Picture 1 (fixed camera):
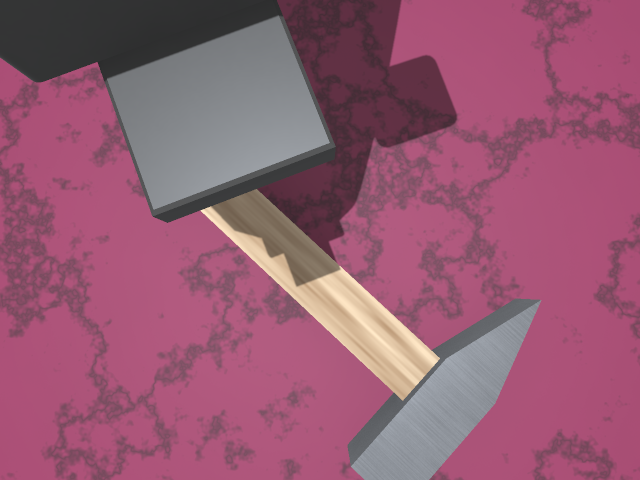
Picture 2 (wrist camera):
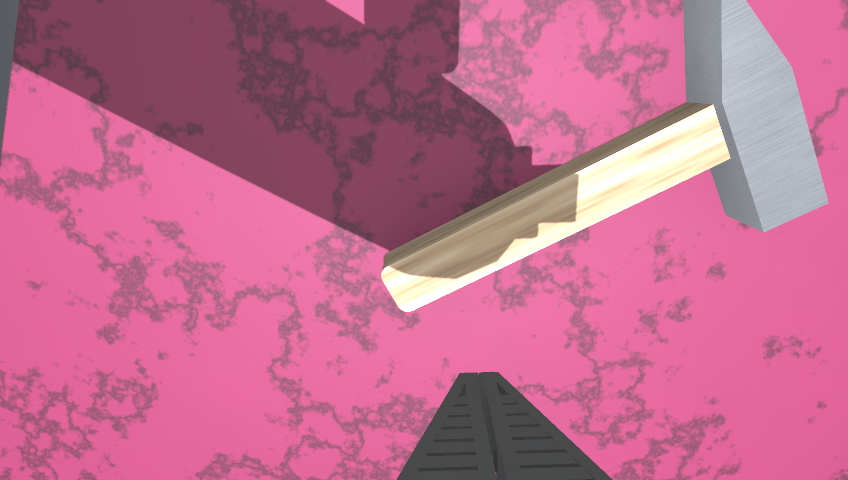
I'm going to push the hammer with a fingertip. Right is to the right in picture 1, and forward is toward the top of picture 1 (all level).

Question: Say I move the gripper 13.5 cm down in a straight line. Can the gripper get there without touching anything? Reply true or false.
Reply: true
